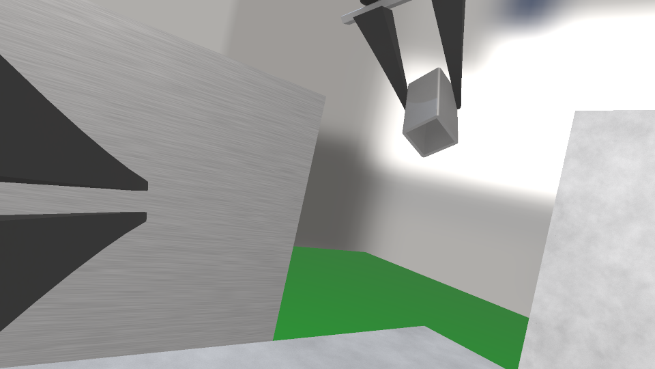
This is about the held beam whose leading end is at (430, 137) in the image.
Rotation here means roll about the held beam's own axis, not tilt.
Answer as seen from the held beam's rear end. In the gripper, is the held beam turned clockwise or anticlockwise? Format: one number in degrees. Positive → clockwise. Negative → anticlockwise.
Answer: +15
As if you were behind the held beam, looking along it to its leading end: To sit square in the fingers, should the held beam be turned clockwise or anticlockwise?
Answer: anticlockwise
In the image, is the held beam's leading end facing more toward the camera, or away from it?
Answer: toward
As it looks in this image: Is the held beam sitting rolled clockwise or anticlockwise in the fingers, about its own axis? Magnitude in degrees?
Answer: 15 degrees anticlockwise
